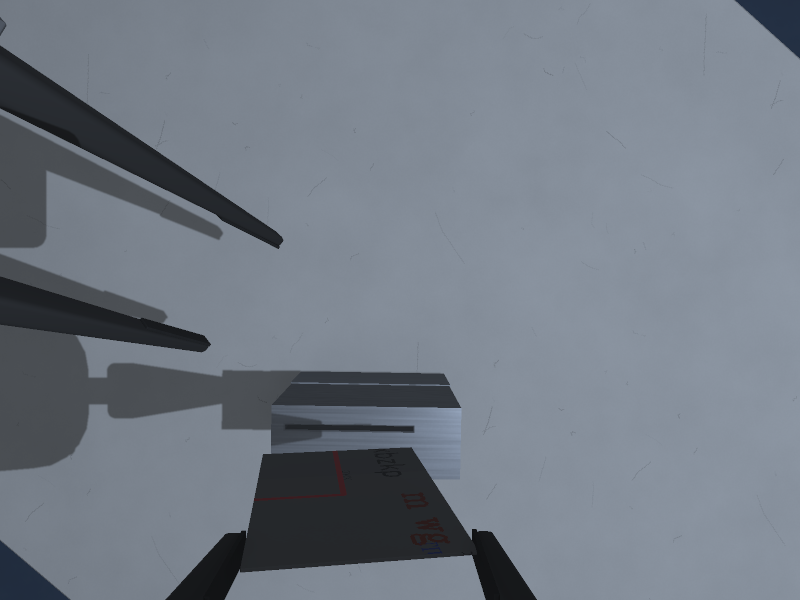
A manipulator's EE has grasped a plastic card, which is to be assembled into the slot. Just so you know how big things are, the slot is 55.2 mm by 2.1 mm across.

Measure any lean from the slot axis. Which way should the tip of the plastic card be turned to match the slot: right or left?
Right

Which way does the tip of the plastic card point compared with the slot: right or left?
Left

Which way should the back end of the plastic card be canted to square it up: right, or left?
It should be canted left.

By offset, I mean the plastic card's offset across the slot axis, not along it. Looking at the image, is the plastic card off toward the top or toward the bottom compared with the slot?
It's off toward the top of the image.

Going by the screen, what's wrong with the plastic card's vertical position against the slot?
It's high

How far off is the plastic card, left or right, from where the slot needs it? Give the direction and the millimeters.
1.3 mm left
